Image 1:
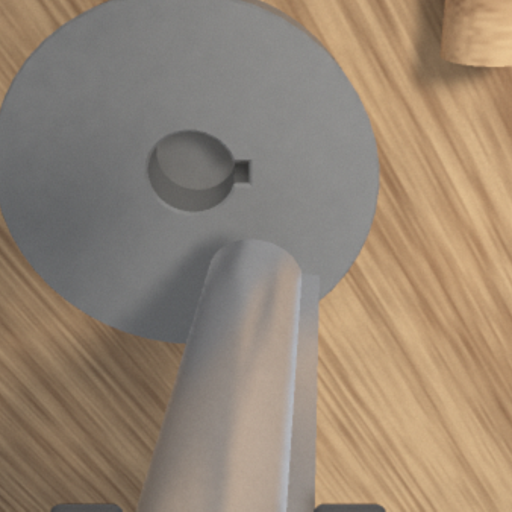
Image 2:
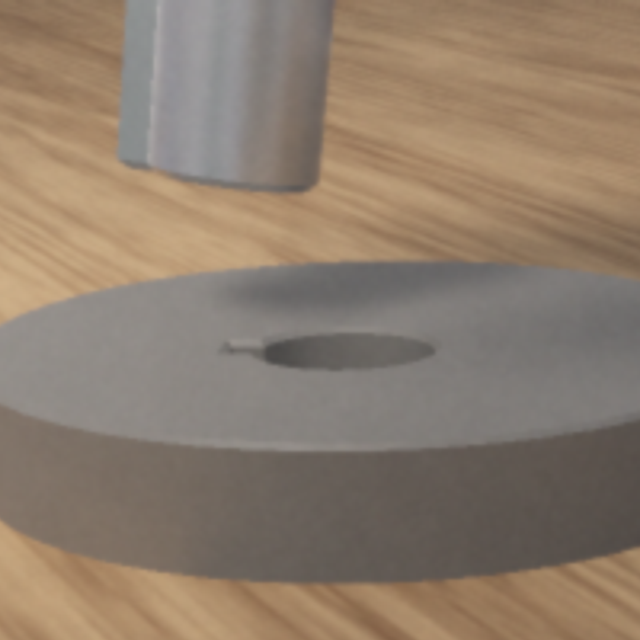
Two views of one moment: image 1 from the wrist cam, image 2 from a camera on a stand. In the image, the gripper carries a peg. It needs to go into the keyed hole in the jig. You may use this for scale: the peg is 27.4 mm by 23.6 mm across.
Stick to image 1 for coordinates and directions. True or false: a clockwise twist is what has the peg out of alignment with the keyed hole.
True
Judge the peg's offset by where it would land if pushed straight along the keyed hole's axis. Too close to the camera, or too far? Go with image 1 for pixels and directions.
Too far.
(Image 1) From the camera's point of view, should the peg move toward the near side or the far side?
Toward the near side.
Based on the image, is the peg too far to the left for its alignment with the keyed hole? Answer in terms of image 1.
No
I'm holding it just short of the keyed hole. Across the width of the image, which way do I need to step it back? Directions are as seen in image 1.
To the left.
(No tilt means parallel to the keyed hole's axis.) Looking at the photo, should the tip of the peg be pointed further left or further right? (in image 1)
It should be pointed further left.
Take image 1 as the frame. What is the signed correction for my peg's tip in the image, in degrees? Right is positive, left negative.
-6.4°
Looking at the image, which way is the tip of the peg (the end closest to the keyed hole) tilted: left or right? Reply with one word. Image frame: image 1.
right
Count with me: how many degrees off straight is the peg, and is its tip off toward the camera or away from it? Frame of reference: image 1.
5.8 degrees, toward the camera.
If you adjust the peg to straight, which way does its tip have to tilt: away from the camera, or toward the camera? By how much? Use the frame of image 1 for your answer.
Away from the camera, 5.8 degrees
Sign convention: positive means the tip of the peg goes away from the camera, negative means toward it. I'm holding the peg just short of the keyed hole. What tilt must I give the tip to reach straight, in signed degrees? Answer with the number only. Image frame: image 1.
5.8
